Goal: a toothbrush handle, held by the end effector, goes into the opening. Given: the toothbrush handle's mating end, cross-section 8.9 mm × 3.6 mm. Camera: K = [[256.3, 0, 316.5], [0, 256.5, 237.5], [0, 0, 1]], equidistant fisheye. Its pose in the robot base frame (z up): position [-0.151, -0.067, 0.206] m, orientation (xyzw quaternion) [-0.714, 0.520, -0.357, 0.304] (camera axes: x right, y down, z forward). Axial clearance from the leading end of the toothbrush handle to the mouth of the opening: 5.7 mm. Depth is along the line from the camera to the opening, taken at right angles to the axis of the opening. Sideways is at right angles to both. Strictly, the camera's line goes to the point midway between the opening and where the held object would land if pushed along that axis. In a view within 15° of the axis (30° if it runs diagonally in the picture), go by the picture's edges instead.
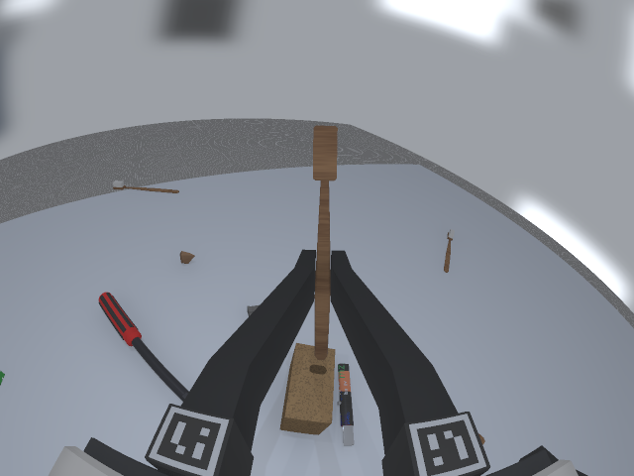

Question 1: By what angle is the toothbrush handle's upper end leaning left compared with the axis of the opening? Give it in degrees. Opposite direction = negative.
15
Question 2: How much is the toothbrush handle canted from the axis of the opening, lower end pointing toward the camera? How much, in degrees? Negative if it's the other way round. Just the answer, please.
9
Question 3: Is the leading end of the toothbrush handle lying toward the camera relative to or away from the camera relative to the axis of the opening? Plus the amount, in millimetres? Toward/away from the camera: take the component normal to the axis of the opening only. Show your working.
Lower end at (320, 358), opening at (318, 369)
Gap along the axis ≈ 5.7 mm
Pushed straight in, it lands at (319, 362)
Its miss has a component of 6.9 px away from the camera
Scale that way ≈ 1.21 px/mm
Offset = 6.9 / 1.21 = 5.7 mm
Answer: 5.7 mm away
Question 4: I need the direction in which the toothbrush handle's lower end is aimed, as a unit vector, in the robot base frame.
[-0.19, -0.23, -0.96]
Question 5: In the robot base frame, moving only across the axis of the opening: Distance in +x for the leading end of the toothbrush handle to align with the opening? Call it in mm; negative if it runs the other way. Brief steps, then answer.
Move right ≈ 1.3 mm, along [-0.17, -0.99, 0.00]
Move away from the camera ≈ -5.7 mm, along [0.99, -0.17, 0.00]
x: 1.3 × -0.17 + -5.7 × 0.99 = -5.9 mm
Answer: -5.9
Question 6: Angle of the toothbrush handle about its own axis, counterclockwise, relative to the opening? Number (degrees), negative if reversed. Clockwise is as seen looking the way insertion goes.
1
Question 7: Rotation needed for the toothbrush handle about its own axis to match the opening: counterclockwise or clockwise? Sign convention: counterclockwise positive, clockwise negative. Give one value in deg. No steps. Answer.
-1
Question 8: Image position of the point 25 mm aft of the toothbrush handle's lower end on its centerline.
(321, 333)
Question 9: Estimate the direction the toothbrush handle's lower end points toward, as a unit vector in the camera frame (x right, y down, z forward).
[-0.01, 0.93, 0.37]
